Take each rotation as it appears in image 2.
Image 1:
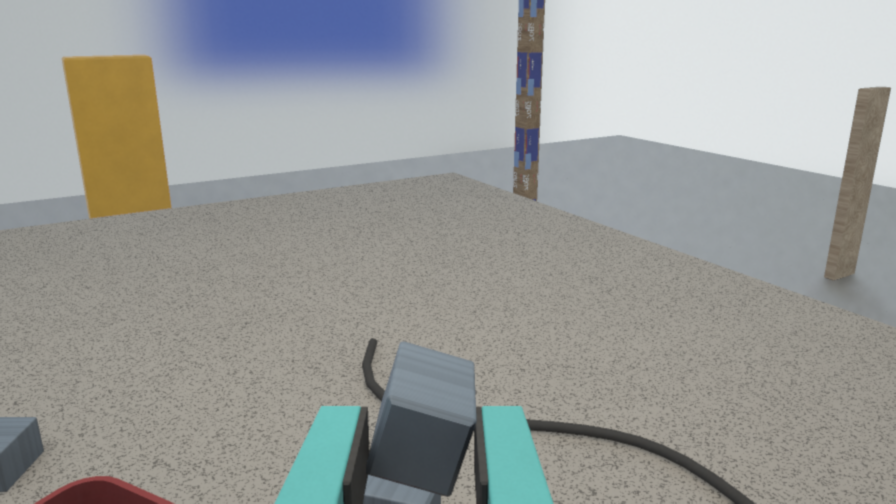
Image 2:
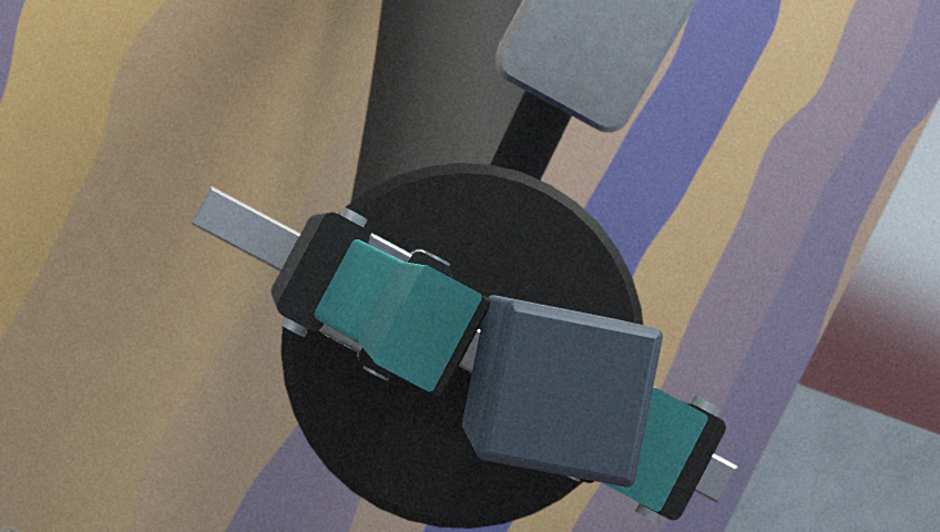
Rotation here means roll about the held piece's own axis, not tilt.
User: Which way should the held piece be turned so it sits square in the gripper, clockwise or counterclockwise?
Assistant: Clockwise

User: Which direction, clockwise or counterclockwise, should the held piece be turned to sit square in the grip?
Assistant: Clockwise
